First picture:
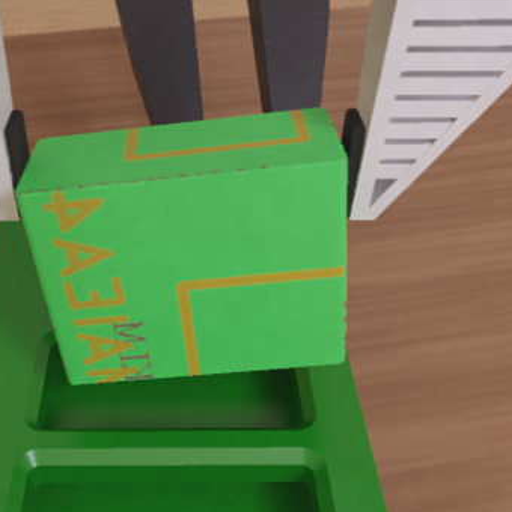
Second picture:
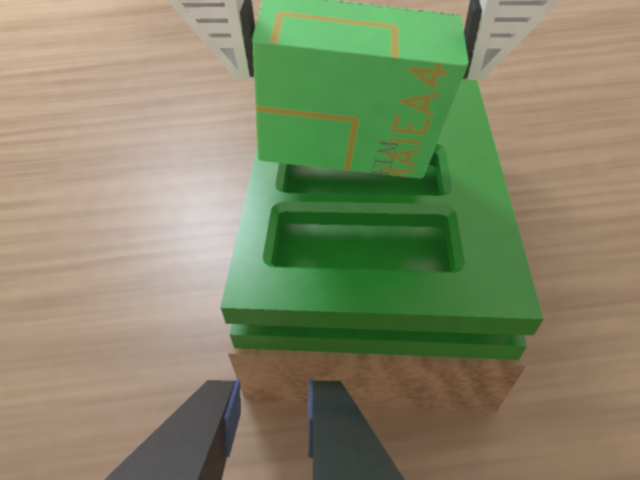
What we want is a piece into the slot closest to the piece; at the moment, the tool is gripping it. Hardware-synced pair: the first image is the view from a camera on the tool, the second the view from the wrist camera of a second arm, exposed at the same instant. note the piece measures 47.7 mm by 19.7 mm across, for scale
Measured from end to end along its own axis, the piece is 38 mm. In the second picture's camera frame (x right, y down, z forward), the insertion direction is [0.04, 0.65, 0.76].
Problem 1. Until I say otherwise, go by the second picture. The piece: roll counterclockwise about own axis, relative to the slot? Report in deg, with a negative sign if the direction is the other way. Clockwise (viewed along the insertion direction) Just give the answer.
-1
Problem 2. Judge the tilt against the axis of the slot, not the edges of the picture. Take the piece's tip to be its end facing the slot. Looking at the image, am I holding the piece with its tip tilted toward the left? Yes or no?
Yes
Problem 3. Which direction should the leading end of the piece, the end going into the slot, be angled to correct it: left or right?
right
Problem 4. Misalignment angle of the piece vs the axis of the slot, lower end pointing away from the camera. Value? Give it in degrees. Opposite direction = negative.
7
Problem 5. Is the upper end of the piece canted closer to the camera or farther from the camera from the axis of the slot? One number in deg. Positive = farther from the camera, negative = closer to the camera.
-7
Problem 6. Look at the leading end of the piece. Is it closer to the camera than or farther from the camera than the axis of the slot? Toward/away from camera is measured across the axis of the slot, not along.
closer
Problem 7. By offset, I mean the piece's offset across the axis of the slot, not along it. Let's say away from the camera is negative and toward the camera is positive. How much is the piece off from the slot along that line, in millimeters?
+1.3 mm
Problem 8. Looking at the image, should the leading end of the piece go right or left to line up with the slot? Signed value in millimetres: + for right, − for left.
6.2
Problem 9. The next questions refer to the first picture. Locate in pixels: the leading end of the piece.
[203, 337]
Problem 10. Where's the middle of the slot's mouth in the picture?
[170, 376]
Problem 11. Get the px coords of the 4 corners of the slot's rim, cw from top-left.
[49, 336], [291, 334], [306, 420], [34, 422]
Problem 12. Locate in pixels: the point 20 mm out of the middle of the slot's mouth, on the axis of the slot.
[168, 300]
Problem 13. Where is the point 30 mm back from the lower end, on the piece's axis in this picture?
[183, 192]
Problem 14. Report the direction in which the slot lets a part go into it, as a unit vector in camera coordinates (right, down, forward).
[0.01, 0.77, 0.64]
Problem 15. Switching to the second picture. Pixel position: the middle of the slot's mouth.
[362, 167]
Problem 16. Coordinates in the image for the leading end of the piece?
[342, 144]
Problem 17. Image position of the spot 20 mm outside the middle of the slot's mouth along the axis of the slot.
[365, 111]
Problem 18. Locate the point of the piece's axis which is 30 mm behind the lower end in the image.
[357, 56]
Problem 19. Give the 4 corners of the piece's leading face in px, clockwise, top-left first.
[266, 112], [421, 130], [424, 179], [256, 160]
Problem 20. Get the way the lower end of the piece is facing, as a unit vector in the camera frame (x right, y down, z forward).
[-0.07, 0.54, 0.84]
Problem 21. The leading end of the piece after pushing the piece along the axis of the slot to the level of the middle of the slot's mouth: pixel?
[342, 169]
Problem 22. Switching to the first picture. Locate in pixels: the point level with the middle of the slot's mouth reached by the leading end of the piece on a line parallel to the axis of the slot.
[202, 370]
